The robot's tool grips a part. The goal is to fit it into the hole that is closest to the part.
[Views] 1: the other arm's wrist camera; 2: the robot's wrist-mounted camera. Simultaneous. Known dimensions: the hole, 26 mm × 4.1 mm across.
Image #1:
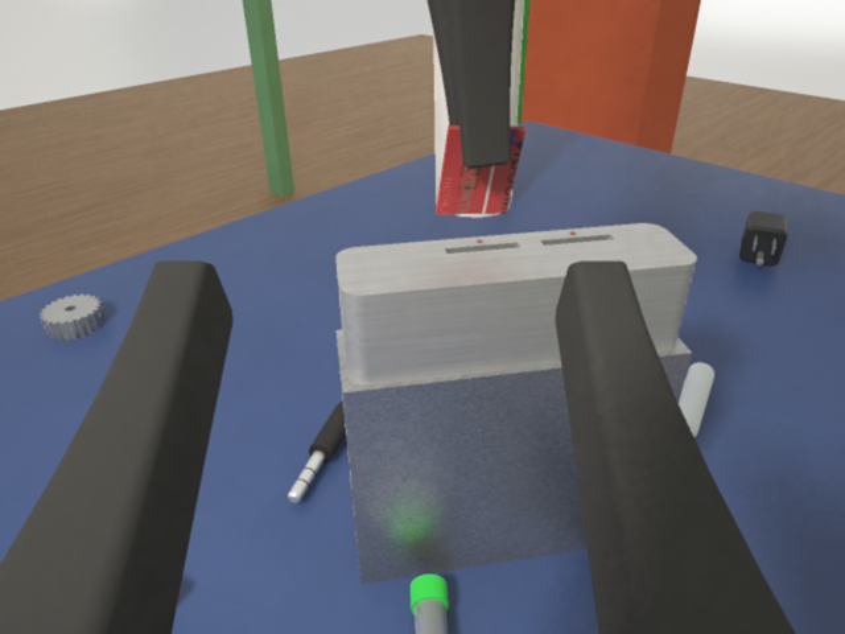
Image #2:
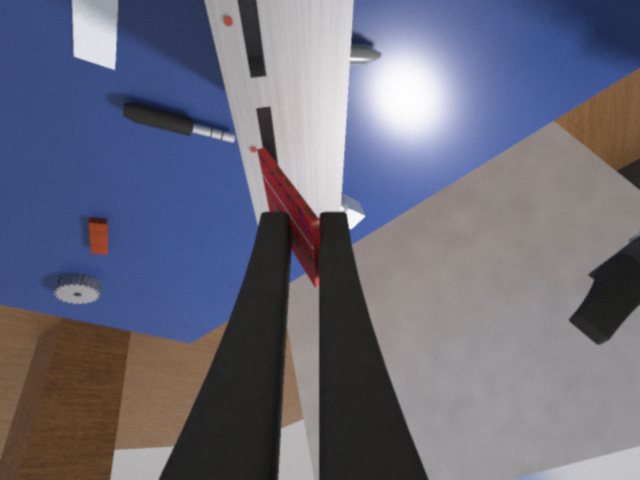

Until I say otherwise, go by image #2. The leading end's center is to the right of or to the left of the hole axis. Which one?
left
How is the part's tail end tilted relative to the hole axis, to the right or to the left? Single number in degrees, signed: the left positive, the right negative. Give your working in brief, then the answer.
Leading end at (267, 183)
30 mm back along its center line: (313, 251)
If it were straight, that would be at (283, 266)
The difference has a component of 32.3 px to the right
At about 4.2 px/mm, that's 32.3 / 4.2 = 7.7 mm
Its tail end leans asin(7.7 / 30) = 15° that way, so its leading end points to the left
Final answer: -15
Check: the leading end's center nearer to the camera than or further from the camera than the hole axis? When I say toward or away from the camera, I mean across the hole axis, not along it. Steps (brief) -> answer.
Image #2: leading end at (267, 183), hole at (269, 146)
Image #1: leading end at (471, 212), hole at (482, 247)
Let g be the gap along the axis, d the offset away from image #2's camera, and s the offset to the right in image #2
s ≈ -2.9 mm
In image #2 it looks 10.1 mm out along the axis: 0.57 g + 0.82 d + 0.02 s = 10.1
In image #1 it looks 11.7 mm out along the axis: 0.9 g - 0.13 d - 0.42 s = 11.7
Solving: g = 12.2 mm, d = 3.9 mm
Final answer: further
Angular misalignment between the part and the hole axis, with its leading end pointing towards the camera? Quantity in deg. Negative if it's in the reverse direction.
-3
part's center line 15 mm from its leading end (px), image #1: (478, 174)
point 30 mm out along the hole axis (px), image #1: (486, 163)
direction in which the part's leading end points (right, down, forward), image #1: [-0.10, 0.69, 0.72]
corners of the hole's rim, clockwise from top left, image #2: (255, 108), (270, 106), (280, 178), (268, 180)
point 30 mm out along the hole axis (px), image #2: (284, 216)
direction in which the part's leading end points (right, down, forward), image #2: [-0.47, -0.65, 0.60]
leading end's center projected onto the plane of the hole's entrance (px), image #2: (262, 158)
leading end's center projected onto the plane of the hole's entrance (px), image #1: (470, 245)
